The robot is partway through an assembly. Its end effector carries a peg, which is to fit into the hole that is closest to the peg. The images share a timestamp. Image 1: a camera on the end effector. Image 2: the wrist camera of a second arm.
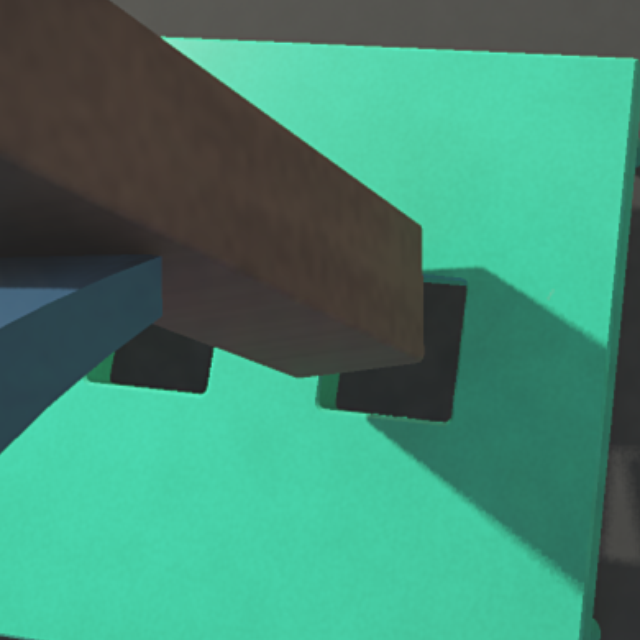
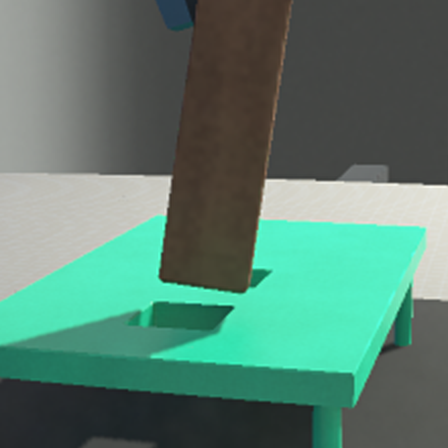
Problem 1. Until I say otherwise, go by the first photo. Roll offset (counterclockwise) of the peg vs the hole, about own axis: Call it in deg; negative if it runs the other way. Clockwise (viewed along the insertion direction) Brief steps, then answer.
Across its leading end, its midline runs from (360, 365) to (361, 241)
Matched to the hole, that would run from (348, 365) to (373, 240)
So it's rolled about 12° counterclockwise
Answer: 12
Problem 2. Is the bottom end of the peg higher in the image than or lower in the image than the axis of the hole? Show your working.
Leading end at (360, 302), hole at (392, 344)
Gap along the axis ≈ 6.4 mm
Pushed straight in, it lands at (378, 307)
Its miss has a component of 32.2 px up in the image
Scale that way ≈ 7.94 px/mm
Offset = 32.2 / 7.94 = 4.1 mm
Answer: Higher
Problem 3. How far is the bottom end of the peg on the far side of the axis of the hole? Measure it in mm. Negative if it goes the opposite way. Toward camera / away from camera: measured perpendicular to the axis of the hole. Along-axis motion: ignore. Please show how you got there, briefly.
The first photo: leading end at (360, 302), hole at (392, 344)
The second photo: leading end at (205, 282), hole at (180, 315)
Let g be the gap along the axis, d the offset away from the first photo's camera, and s the offset downward in the first photo
s ≈ -4.1 mm
In the first photo it looks 5.0 mm out along the axis: 0.33 g + 0.94 d + 0.04 s = 5.0
In the second photo it looks 6.4 mm out along the axis: 0.96 g + 0.24 d + 0.13 s = 6.4
Solving: g = 6.4 mm, d = 3.2 mm
Answer: 3.2
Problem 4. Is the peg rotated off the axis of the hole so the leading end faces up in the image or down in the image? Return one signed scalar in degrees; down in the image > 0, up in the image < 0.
6
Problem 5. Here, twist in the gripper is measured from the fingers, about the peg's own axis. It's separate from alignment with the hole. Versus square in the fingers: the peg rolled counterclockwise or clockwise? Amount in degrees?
Counterclockwise, 11°
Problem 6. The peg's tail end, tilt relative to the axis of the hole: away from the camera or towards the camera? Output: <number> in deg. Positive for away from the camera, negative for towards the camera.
9
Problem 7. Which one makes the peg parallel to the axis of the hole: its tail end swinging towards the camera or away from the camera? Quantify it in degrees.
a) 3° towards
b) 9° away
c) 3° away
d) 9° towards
d
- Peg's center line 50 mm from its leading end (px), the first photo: (110, 167)
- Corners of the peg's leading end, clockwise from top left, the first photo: (305, 250), (418, 231), (420, 357), (302, 373)
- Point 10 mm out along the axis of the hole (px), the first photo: (365, 338)
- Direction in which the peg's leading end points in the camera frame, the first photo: [0.31, 0.37, 0.87]
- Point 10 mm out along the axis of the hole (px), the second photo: (179, 266)
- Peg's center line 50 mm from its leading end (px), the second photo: (241, 33)
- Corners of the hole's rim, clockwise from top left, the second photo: (123, 324), (153, 301), (234, 306), (210, 330)
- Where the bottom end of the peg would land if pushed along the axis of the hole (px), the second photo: (205, 313)
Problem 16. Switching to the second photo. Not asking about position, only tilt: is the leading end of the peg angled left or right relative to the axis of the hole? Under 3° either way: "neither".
Left
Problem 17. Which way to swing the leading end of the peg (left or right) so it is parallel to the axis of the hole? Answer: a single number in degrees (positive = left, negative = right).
-9
